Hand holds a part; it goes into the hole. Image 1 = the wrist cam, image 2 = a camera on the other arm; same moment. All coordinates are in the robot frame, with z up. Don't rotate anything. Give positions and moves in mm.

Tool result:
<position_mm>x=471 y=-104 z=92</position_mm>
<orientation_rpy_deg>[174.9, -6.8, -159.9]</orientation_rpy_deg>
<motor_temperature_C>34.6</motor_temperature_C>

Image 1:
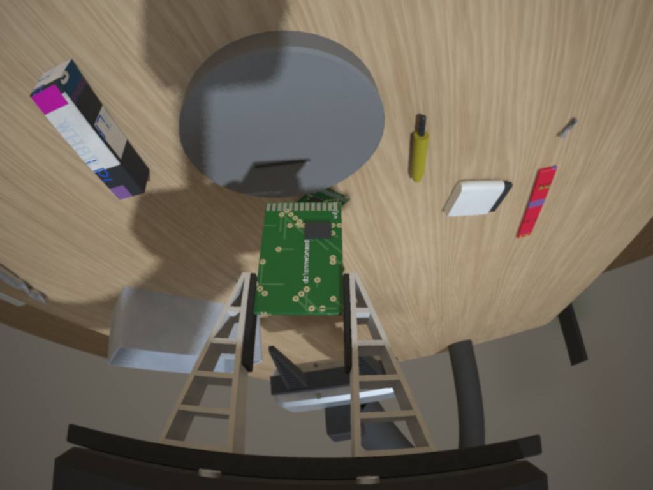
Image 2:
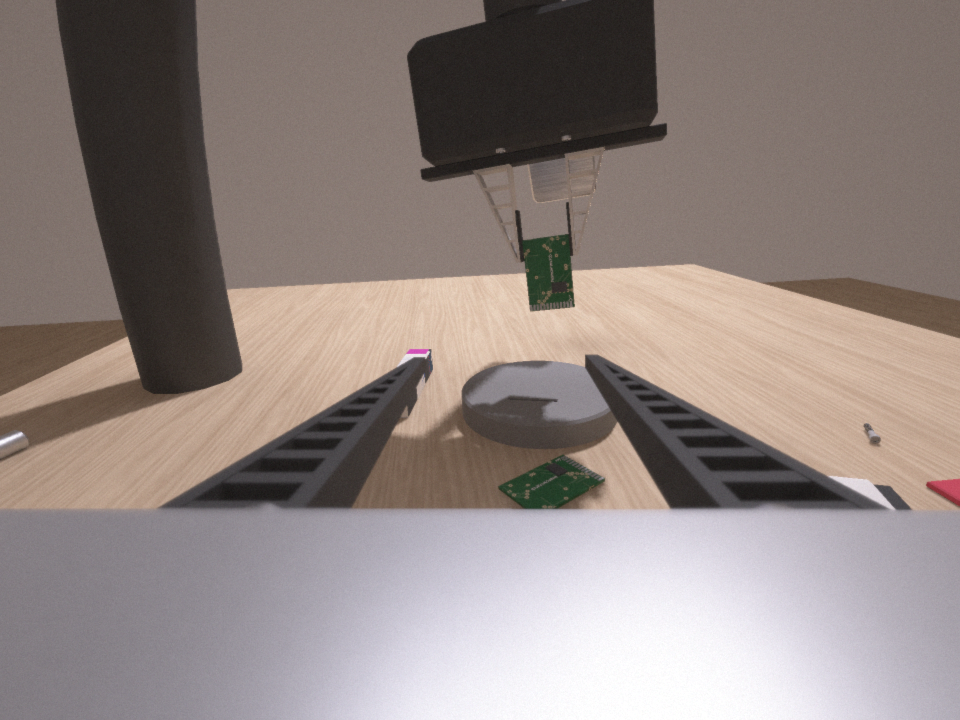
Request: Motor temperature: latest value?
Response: 34.6 C
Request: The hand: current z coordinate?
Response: 92 mm
